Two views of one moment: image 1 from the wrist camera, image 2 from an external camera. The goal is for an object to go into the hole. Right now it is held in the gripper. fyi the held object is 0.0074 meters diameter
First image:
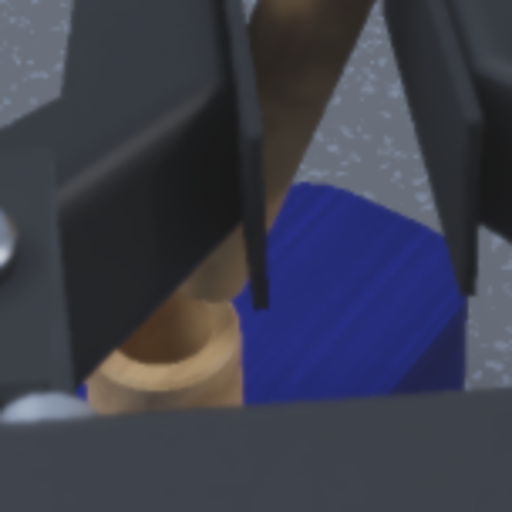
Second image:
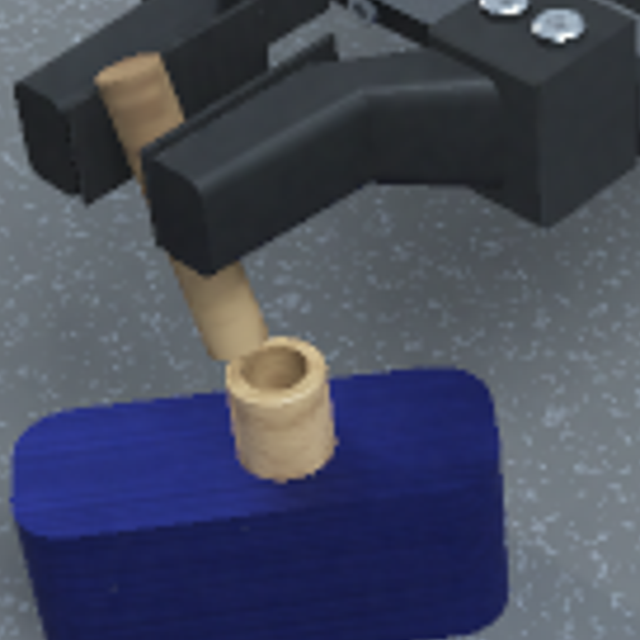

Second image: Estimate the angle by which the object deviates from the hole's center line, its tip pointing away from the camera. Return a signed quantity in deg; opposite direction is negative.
-18

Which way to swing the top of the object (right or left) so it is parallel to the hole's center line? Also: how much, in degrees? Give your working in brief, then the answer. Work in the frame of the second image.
Tip at [238, 344]
30 mm back along its center line: [144, 109]
If it were straight, that would be at [205, 134]
The difference has a component of 58.1 px left
At about 9.31 px/mm, that's 58.1 / 9.31 = 6.2 mm
Its top leans asin(6.2 / 30) = 12° that way, so its tip points right
Answer: right, 12°

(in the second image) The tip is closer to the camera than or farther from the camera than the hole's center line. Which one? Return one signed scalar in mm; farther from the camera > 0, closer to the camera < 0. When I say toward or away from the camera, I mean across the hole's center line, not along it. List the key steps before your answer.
The second image: tip at [238, 344], hole at [275, 368]
The first image: tip at [198, 264], hole at [160, 325]
Let g be the gap along the axis, d the offset away from the second image's camera, and s the offset to the right in the second image
s ≈ -3.7 mm
In the second image it looks 3.4 mm out along the axis: 0.75 g + 0.66 d + 0.01 s = 3.4
In the first image it looks 4.1 mm out along the axis: 0.71 g - 0.43 d - 0.56 s = 4.1
Solving: g = 3.6 mm, d = 1.2 mm
Answer: +1.2

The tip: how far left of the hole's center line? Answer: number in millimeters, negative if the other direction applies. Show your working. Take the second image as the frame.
Tip at [238, 344], hole at [275, 368]
Gap along the axis ≈ 3.5 mm
Pushed straight in, it lands at [242, 367]
Its miss has a component of 32.1 px left
Scale that way ≈ 8.65 px/mm
Offset = 32.1 / 8.65 = 3.7 mm
Answer: +3.7
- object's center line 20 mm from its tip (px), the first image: [290, 57]
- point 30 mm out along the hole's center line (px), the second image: [245, 162]
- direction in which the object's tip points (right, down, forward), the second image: [0.27, 0.86, 0.44]
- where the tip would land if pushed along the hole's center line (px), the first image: [200, 300]
